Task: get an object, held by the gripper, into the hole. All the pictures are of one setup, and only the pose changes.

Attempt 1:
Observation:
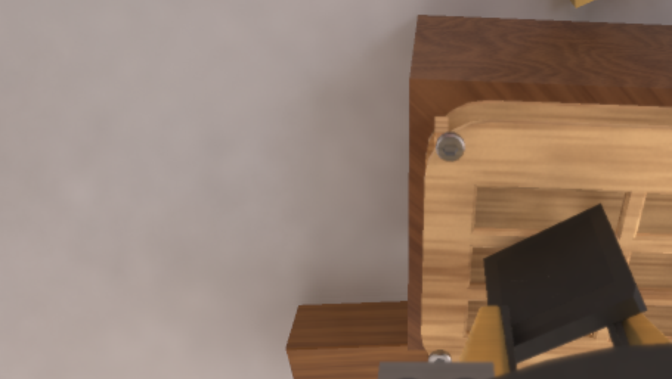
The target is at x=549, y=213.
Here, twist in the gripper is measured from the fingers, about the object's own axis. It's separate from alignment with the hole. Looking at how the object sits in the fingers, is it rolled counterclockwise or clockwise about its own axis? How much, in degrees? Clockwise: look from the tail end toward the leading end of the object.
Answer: counterclockwise, 30°
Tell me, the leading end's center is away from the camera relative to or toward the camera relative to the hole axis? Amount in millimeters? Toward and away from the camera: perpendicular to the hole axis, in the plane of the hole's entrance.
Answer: away, 6.0 mm
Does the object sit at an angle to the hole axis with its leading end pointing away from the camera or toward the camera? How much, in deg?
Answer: 0°
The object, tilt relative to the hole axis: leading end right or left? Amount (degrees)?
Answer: 0°

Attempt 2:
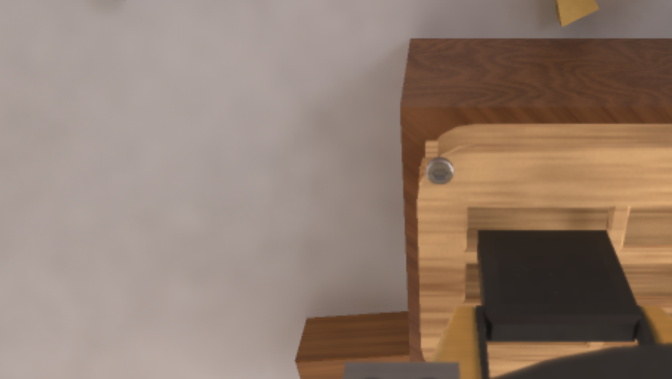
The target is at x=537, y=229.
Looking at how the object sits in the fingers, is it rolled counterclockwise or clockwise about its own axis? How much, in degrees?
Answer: 0°
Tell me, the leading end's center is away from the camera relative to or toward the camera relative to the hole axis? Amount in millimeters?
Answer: 0.0 mm
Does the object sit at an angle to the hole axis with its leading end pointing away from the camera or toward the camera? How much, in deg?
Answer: 0°
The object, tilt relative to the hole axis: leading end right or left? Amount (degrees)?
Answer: 0°

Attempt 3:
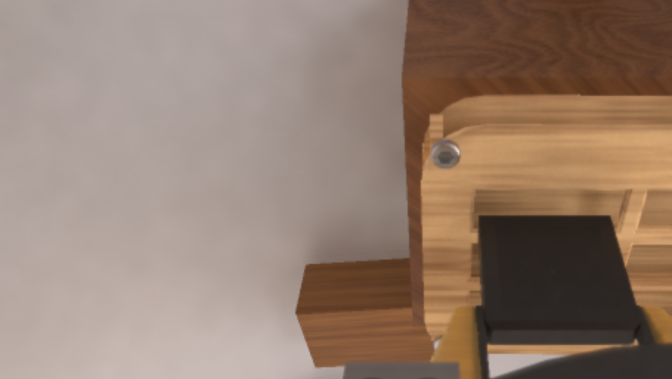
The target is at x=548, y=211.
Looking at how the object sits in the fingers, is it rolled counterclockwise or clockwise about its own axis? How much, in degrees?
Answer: 0°
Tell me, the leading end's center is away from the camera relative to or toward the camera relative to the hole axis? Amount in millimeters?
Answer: away, 2.5 mm
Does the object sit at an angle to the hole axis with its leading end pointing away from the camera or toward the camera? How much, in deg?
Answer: 0°
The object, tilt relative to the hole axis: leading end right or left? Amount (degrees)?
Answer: 0°

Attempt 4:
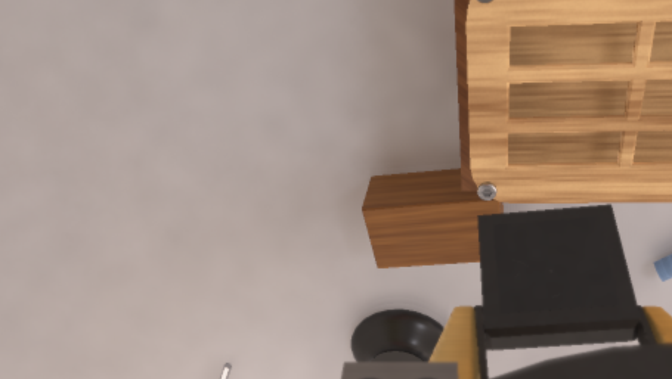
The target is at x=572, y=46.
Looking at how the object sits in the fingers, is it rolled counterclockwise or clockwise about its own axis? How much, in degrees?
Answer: counterclockwise, 6°
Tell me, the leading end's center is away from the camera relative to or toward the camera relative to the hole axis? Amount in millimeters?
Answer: away, 14.9 mm
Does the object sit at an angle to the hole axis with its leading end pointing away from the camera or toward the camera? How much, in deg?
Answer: toward, 8°
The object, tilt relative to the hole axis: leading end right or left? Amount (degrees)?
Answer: left, 3°
